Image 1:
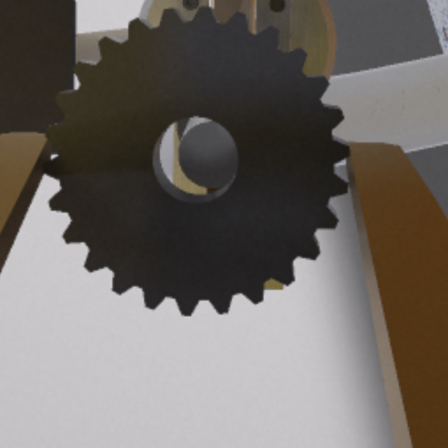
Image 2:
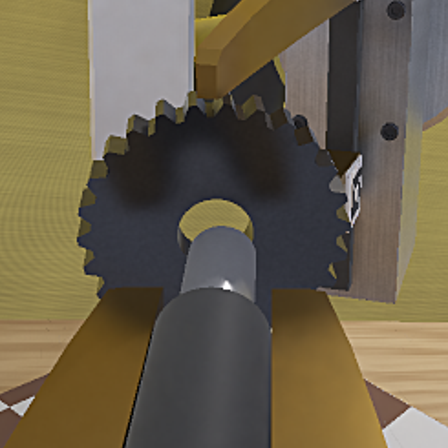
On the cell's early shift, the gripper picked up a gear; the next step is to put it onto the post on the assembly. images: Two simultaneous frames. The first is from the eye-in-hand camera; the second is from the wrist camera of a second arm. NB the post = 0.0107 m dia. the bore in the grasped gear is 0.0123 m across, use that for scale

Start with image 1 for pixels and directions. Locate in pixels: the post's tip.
[211, 155]

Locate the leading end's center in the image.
[200, 153]

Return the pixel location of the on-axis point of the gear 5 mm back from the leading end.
[197, 157]

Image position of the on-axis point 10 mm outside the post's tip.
[208, 169]

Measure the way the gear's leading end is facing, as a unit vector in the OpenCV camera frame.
[0.03, 0.04, 1.00]

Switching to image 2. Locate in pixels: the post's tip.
[222, 257]

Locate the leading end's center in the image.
[215, 234]

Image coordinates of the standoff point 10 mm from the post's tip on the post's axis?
[225, 232]

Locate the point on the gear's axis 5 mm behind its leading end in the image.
[214, 221]

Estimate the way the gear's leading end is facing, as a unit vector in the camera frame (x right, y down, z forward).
[0.09, 0.35, -0.93]

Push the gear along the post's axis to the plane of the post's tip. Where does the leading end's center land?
[213, 248]

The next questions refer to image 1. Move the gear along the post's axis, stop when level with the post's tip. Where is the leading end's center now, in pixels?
[202, 146]

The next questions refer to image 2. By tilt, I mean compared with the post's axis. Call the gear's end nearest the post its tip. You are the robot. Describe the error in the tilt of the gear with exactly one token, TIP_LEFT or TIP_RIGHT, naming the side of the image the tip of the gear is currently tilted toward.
TIP_RIGHT

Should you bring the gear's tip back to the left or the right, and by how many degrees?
The left, 6°

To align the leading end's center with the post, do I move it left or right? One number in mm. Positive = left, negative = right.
-1.6

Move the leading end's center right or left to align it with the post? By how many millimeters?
right, 1.6 mm

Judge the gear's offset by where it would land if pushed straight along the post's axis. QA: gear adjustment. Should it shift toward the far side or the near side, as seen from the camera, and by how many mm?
Far side, 1.4 mm

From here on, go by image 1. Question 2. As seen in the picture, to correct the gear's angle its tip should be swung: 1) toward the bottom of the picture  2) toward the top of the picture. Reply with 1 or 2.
2
